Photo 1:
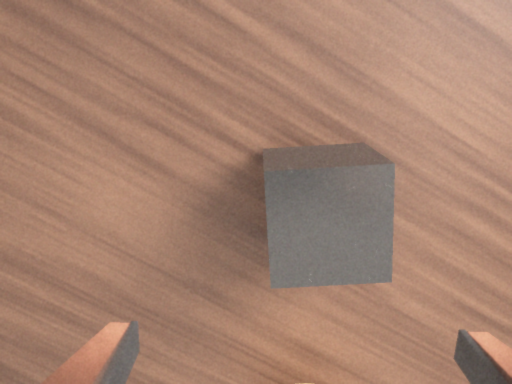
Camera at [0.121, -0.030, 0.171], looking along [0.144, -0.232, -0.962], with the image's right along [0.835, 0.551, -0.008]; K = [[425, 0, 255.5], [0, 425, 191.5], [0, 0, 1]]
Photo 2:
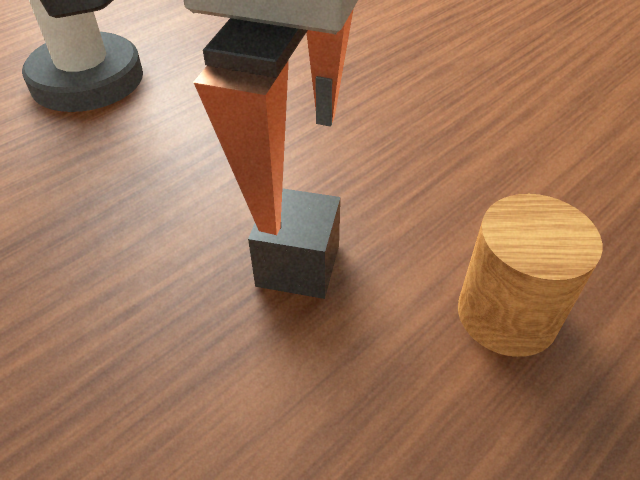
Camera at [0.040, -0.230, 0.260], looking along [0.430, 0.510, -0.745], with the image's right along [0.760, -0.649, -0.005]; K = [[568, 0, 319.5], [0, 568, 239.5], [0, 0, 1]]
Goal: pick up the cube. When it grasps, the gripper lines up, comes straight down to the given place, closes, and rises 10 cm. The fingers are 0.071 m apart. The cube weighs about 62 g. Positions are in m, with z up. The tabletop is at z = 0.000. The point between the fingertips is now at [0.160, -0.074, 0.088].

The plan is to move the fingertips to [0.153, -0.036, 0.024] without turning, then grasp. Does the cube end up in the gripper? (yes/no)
no

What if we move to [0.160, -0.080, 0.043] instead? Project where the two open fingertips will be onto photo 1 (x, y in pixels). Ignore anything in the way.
[167, 267] and [382, 273]
